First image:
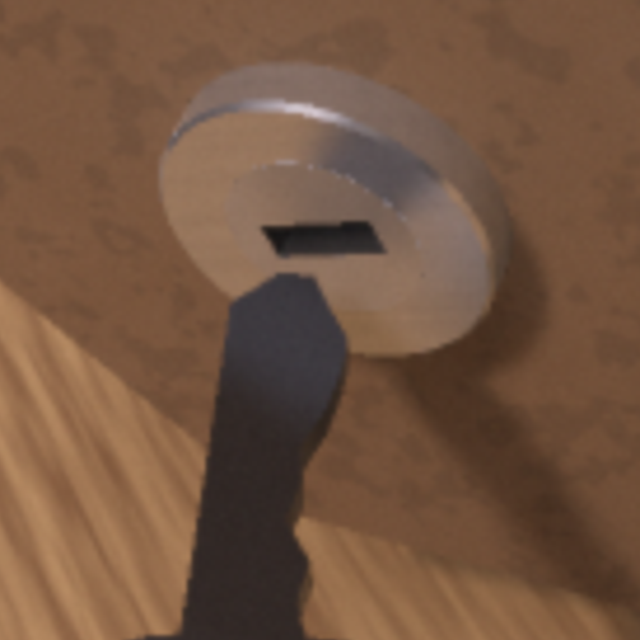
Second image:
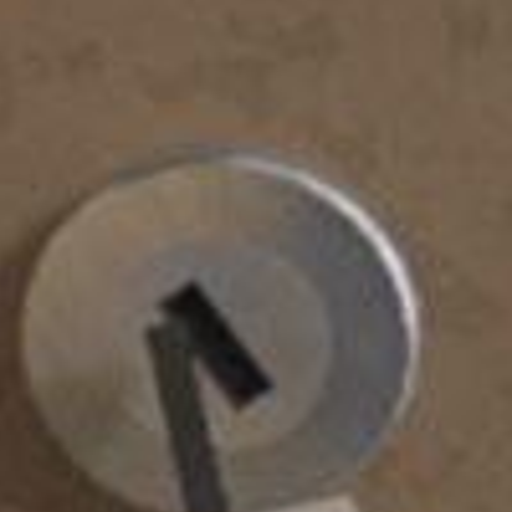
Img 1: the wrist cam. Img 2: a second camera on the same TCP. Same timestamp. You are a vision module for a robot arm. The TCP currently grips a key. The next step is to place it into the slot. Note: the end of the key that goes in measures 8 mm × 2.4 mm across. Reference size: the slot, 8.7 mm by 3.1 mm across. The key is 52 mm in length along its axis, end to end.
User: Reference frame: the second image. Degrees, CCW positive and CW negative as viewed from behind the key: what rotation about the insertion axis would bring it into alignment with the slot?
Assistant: 22.6°
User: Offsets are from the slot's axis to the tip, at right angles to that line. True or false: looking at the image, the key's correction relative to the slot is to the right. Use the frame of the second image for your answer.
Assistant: True
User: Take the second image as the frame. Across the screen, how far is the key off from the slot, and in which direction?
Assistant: 2.6 mm to the left
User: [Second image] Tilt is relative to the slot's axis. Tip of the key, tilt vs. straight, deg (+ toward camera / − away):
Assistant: 11.6°
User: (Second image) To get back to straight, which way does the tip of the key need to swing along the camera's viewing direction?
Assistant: Away from the camera
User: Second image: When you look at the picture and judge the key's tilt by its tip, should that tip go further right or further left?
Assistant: The tip should go further right.
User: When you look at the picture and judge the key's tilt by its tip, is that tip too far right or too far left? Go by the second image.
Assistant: The tip is too far left.
